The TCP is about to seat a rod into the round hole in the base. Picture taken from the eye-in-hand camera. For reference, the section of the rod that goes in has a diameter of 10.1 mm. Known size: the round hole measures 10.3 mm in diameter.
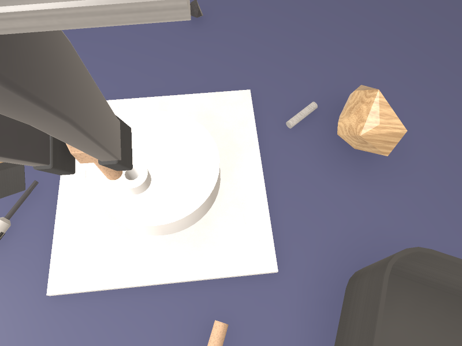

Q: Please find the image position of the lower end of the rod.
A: (114, 172)
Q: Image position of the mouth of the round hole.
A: (131, 173)
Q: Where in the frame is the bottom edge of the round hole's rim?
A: (131, 180)
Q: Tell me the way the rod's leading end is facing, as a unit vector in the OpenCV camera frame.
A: [0.04, 0.43, 0.90]
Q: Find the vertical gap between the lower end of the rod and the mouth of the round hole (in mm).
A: 44.9 mm
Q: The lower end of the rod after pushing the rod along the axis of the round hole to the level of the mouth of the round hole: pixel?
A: (133, 199)
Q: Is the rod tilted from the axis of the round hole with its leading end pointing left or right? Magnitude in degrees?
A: Can't tell exactly from this view: probably between 3° left and 32° right. A closer look or another angle would help.
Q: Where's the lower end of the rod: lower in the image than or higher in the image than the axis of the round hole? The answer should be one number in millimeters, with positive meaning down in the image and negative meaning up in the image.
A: 19.6
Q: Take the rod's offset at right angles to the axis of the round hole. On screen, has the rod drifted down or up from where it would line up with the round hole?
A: Down
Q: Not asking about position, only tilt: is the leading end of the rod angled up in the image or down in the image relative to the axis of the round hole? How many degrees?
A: Unclear from this view: somewhere between 13° up and 22° down. I'd look again from closer, or from another side.
